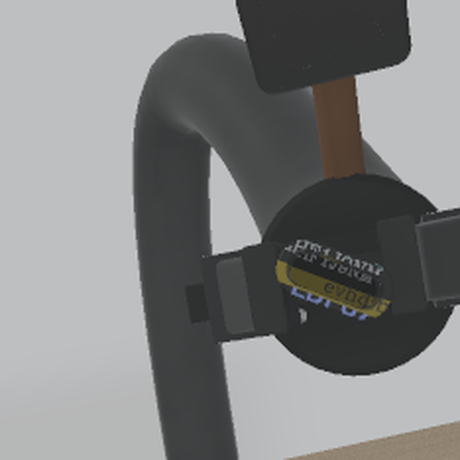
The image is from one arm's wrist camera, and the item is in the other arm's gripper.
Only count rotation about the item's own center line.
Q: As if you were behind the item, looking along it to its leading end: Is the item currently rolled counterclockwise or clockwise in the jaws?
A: counterclockwise
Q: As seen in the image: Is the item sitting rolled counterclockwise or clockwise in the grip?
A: clockwise
